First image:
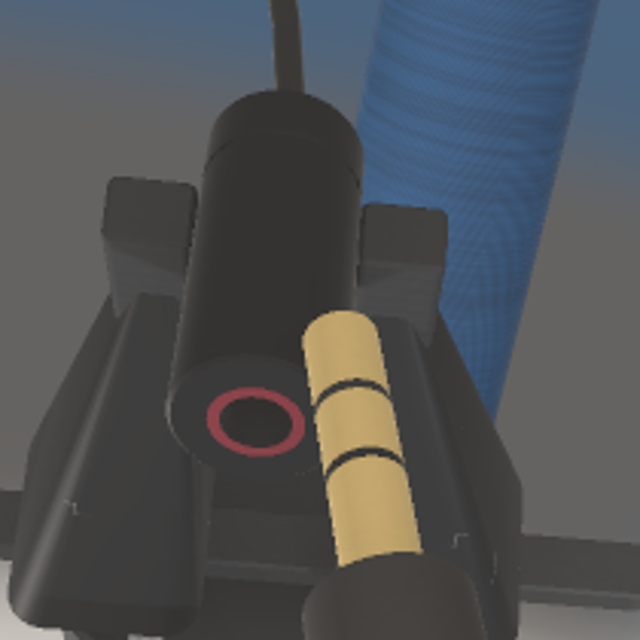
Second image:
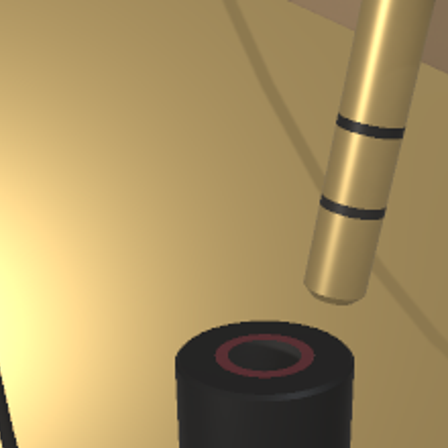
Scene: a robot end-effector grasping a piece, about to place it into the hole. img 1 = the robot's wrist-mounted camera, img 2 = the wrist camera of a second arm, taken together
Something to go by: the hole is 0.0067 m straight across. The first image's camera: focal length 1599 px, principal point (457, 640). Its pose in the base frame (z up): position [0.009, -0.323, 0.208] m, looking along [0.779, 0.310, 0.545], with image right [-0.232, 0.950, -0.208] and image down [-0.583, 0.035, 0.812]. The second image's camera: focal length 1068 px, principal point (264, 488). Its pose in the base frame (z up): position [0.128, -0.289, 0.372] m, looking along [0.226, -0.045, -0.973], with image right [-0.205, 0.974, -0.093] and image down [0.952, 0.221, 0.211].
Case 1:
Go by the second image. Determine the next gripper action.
Tilt the piece's rear end 10 degrees left and 2 degrees towards the camera, pivoting on its tip. Shift the piece 6.4 mm left and 12.8 mm towards the camera. Then slide it straight in.
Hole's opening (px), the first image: (256, 422)
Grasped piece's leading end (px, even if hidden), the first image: (339, 331)
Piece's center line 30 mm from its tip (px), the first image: (389, 608)
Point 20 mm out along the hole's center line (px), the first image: (236, 597)
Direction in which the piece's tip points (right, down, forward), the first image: [-0.17, -0.79, 0.58]
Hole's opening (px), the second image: (264, 355)
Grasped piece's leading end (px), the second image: (332, 296)
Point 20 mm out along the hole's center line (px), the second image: (264, 129)
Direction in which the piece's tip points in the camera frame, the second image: [-0.18, 0.85, 0.50]
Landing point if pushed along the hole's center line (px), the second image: (332, 301)
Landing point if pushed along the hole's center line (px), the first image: (339, 327)
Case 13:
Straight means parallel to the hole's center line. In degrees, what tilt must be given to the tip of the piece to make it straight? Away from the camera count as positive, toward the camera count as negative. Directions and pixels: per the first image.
-2°
